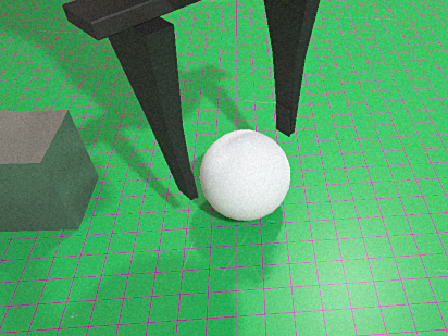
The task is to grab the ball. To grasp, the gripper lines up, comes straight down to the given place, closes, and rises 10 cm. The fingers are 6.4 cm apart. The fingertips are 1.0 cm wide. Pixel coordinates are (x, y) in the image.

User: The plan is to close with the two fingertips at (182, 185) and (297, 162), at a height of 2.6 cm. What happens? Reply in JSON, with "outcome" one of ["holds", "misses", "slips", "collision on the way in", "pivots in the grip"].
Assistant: {"outcome": "holds"}
